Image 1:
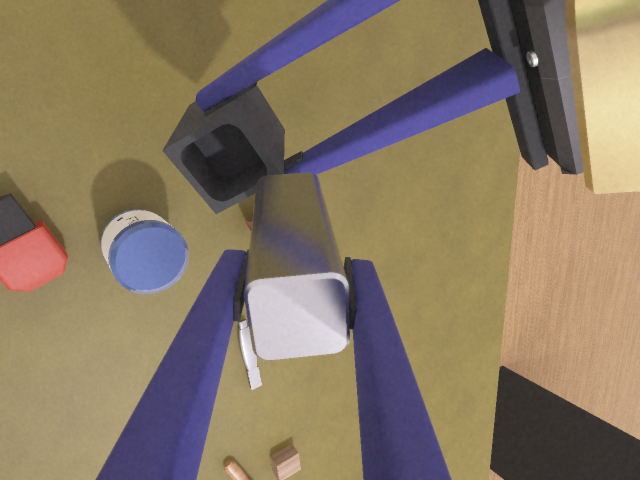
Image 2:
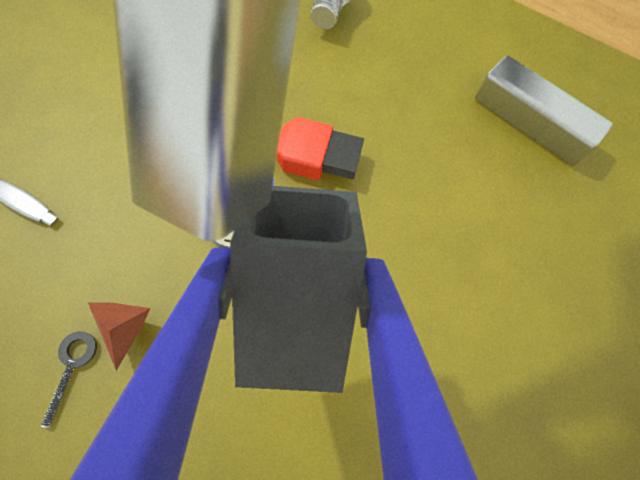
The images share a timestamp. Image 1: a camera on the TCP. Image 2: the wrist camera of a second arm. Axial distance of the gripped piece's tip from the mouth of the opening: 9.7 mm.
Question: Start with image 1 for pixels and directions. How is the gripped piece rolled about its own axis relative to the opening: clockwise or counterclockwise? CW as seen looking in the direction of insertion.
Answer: clockwise
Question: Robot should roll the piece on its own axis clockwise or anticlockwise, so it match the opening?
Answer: anticlockwise
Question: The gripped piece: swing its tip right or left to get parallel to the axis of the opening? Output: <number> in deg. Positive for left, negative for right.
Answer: 0
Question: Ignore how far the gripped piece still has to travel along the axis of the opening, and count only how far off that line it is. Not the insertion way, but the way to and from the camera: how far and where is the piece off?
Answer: 6.1 mm too far from the camera
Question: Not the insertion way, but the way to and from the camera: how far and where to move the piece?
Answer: 6.1 mm closer to the camera
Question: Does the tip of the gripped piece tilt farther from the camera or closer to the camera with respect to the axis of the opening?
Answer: farther
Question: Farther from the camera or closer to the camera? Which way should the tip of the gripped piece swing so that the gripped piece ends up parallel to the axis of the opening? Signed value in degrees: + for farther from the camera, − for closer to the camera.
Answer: -9
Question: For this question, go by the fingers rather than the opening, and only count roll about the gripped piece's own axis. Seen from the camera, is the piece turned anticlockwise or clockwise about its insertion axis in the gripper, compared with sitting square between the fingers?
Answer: Anticlockwise
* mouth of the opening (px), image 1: (224, 164)
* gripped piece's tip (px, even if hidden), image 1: (289, 202)
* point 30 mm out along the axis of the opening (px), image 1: (212, 207)
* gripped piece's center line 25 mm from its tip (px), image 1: (292, 232)
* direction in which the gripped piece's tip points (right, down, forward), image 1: [-0.09, -0.46, 0.89]
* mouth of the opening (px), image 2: (301, 213)
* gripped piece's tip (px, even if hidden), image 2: (204, 201)
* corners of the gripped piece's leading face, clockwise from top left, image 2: (129, 201), (198, 166), (271, 200), (212, 245)
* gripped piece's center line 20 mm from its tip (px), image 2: (207, 111)
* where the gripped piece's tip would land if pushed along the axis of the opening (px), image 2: (207, 239)
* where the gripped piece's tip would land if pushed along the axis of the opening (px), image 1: (289, 189)
